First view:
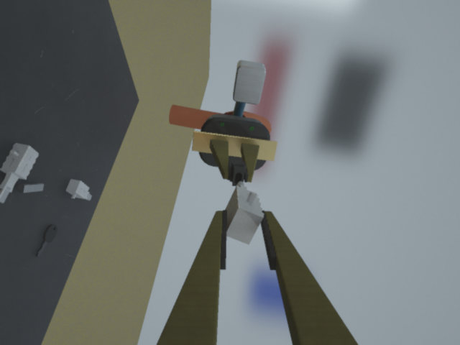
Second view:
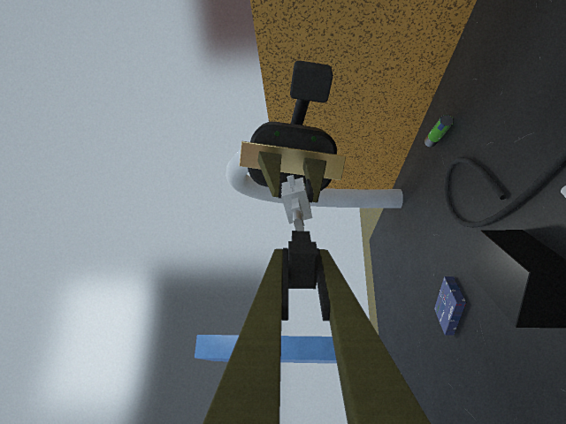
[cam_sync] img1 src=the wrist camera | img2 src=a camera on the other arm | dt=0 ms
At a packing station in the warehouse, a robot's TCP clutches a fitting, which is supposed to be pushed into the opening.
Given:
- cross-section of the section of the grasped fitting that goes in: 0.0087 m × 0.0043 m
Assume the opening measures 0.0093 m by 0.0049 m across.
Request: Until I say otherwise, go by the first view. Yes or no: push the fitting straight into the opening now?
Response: No. Roll the fitting 16.3° counterclockwise, as seen from its tail end. Then push it straight in.
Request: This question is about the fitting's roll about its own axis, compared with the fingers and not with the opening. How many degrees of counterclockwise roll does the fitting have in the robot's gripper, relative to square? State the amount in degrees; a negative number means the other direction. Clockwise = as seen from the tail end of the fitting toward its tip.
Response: -23.5
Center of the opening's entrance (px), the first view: (238, 178)
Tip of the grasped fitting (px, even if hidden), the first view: (239, 187)
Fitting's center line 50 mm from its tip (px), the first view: (243, 222)
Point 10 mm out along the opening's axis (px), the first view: (238, 183)
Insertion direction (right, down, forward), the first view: [0.00, -0.29, 0.96]
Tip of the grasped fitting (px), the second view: (298, 226)
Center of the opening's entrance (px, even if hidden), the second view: (300, 243)
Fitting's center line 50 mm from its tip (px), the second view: (295, 193)
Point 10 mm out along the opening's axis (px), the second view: (299, 233)
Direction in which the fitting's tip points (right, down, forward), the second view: [-0.01, 0.36, -0.93]
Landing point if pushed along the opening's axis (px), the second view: (300, 243)
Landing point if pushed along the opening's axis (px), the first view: (238, 178)
